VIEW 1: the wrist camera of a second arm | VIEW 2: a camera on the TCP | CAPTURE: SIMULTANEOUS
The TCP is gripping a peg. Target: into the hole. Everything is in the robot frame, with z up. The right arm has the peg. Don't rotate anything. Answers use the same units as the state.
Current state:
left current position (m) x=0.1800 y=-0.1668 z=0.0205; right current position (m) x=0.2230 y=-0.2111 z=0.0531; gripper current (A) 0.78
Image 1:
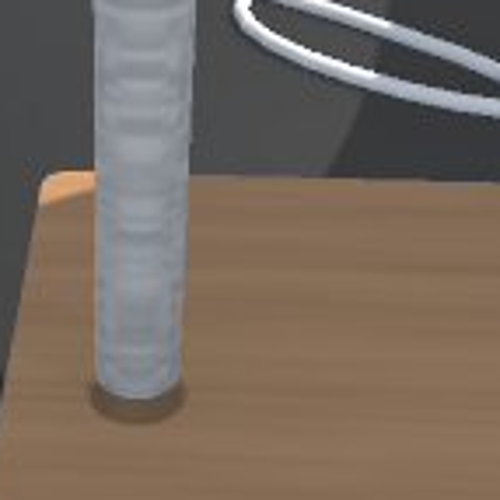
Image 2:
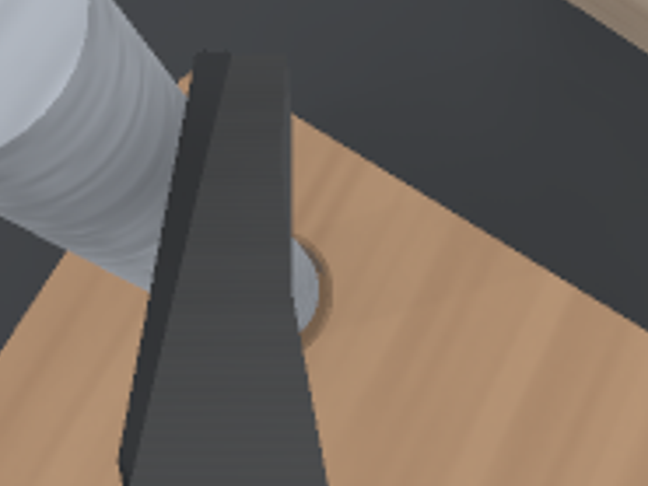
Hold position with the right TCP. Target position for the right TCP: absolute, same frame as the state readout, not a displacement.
x=0.2230 y=-0.2111 z=0.0531
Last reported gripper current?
0.78 A
